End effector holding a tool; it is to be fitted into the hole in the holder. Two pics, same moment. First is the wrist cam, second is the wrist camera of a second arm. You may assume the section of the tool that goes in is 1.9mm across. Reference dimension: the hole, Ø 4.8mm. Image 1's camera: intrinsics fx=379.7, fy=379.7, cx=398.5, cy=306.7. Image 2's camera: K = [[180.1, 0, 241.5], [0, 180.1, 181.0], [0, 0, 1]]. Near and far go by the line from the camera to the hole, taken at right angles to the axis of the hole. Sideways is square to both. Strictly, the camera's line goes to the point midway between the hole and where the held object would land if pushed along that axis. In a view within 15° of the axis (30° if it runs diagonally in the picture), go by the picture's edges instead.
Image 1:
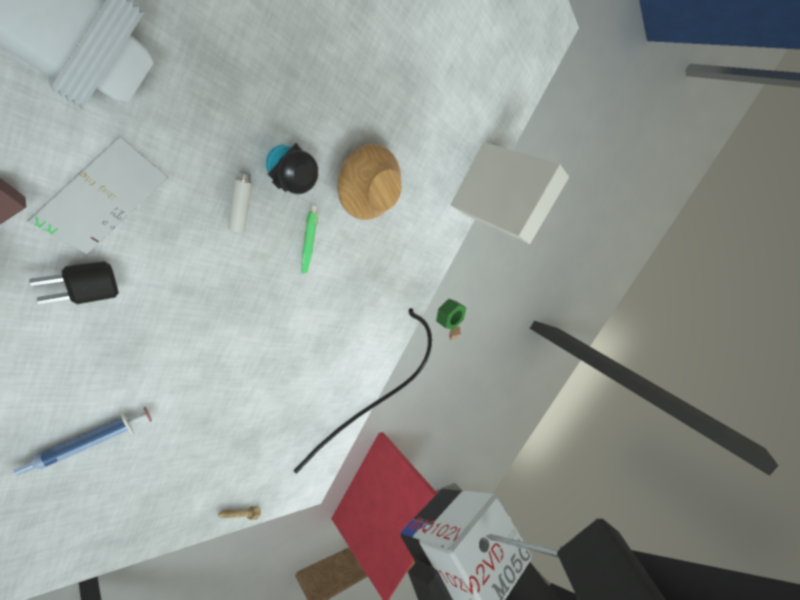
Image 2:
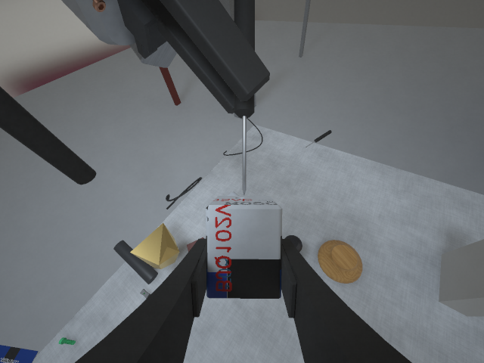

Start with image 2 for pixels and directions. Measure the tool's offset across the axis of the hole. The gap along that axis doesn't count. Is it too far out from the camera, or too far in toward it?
Too far out from the camera, 2 mm.
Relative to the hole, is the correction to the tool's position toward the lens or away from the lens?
Toward the lens
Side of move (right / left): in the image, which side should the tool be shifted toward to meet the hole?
Left
